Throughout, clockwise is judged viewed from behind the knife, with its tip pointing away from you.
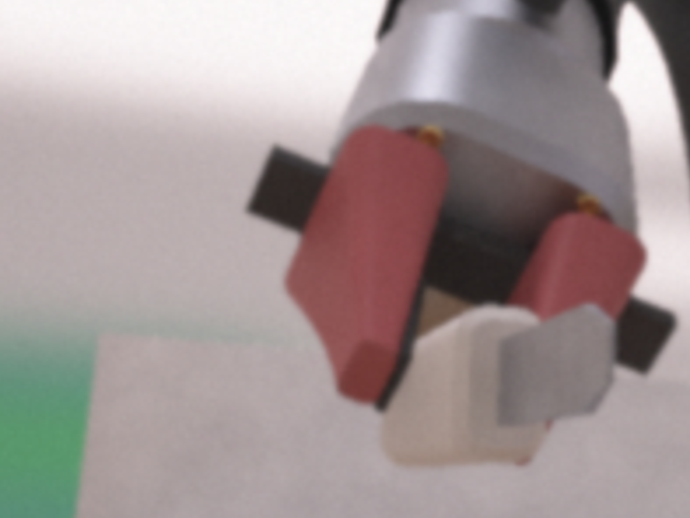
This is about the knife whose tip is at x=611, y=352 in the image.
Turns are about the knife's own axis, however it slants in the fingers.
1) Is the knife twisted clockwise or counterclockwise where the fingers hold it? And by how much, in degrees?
18.7° clockwise
